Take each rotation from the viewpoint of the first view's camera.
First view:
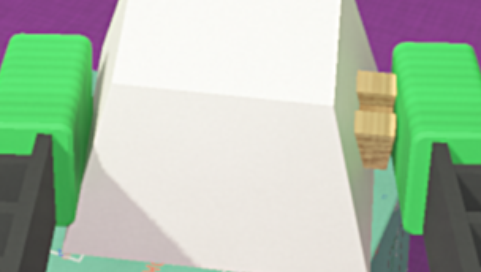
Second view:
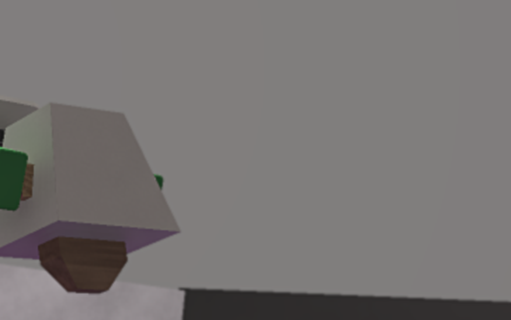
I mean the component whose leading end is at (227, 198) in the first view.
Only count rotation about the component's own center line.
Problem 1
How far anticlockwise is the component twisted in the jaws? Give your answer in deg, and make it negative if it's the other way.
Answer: -5

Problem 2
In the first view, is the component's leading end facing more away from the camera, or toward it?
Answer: away
